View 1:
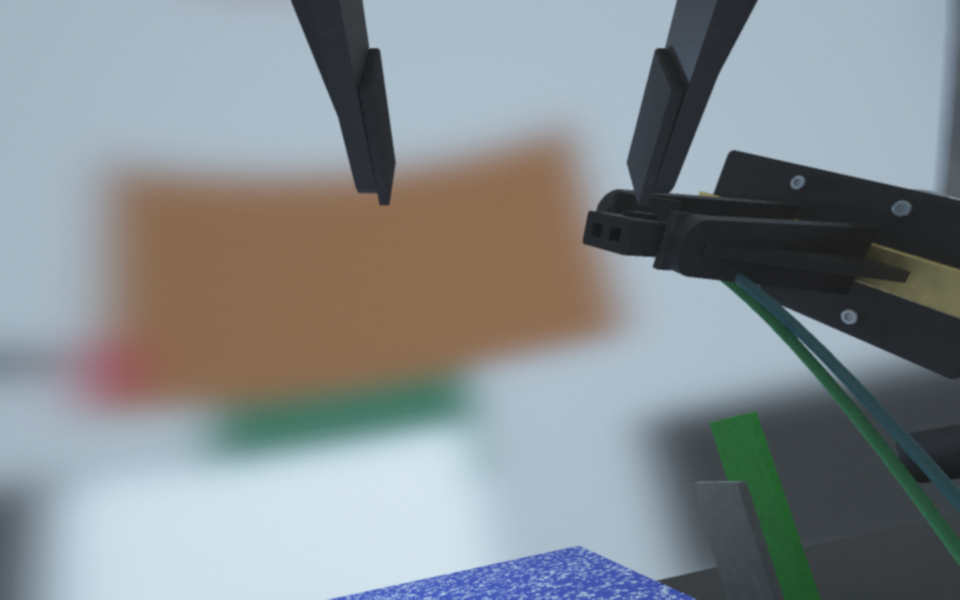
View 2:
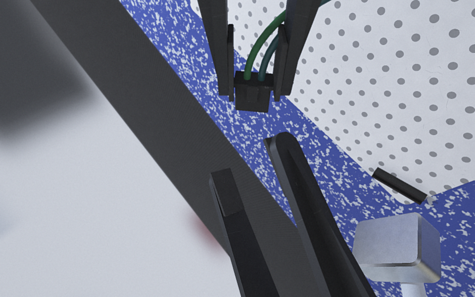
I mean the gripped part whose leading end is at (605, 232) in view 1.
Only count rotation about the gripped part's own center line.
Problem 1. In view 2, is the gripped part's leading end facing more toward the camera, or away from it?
away
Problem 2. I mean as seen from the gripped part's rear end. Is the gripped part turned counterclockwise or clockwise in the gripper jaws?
clockwise
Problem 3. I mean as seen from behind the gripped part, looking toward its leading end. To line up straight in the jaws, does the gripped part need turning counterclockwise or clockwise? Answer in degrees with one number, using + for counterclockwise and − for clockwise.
7.5
